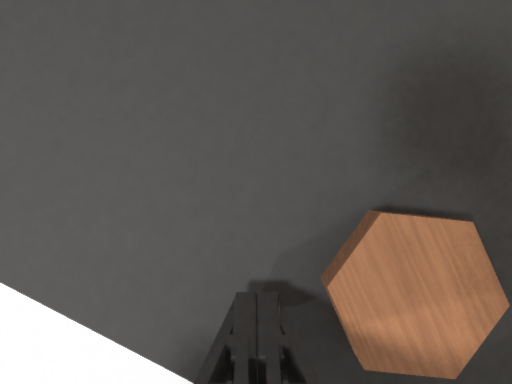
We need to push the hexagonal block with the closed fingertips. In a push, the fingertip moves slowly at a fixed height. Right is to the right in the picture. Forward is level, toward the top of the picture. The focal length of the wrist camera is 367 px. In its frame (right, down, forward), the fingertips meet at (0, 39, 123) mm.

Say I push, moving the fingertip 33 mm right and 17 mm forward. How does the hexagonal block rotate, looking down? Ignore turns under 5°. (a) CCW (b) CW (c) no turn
b

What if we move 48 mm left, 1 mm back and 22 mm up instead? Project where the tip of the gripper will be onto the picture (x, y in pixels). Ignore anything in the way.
(82, 339)
